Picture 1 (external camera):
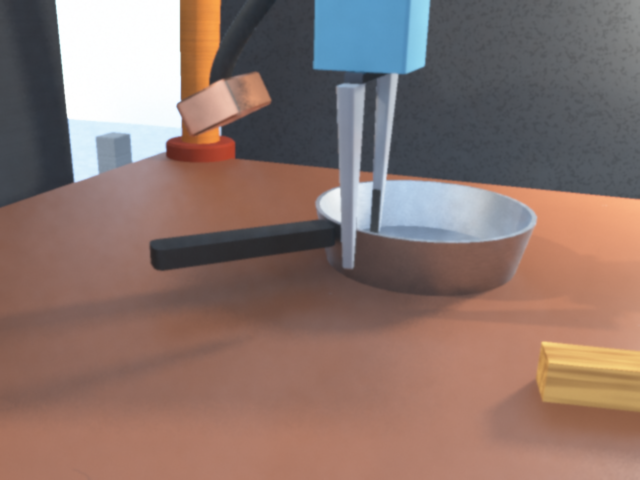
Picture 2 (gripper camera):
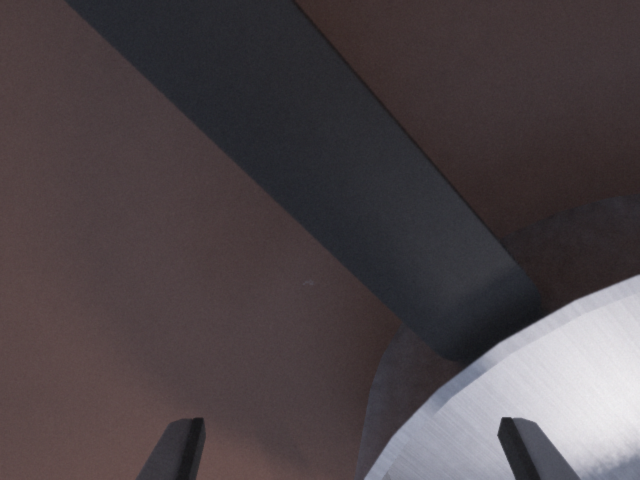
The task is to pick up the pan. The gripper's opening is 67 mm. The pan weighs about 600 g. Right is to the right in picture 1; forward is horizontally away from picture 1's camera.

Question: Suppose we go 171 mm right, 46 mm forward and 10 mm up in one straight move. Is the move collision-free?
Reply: No
